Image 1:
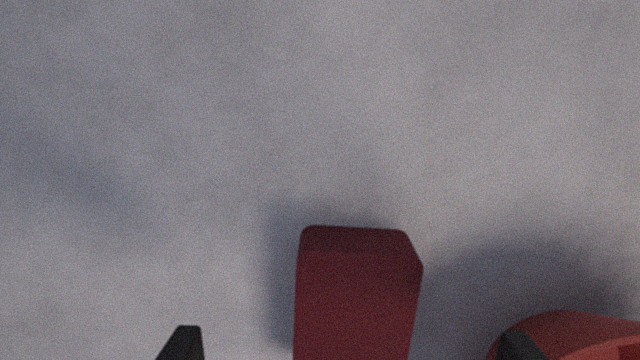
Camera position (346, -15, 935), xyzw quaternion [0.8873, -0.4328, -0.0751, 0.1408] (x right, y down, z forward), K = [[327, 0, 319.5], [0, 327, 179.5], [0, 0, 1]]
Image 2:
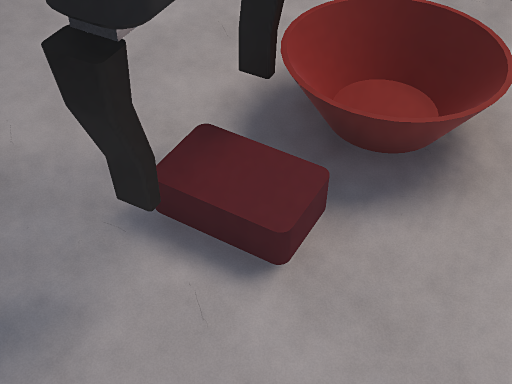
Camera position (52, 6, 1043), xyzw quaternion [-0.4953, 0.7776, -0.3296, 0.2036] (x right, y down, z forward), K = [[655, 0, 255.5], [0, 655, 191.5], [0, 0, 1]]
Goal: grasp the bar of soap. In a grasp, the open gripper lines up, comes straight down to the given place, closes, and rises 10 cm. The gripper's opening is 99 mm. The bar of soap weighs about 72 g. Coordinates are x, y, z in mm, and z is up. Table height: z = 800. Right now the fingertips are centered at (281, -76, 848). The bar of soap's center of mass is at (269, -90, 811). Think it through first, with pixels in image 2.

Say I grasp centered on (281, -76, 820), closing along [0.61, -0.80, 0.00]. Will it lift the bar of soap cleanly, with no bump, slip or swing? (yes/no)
Open fingertips: (151, 236) and (252, 117)
Their height above the table: 20 mm
Way in: clear.
The fingers overlap it by 3 mm from their tips.
Width at the pads: 50 mm
Once gripped, the pads press on it head-on.
Weight: about 72 g
Center of mass: (240, 190), 17 mm horizontally from the middle of where it's gripped
The pads can hold that.
Answer: yes
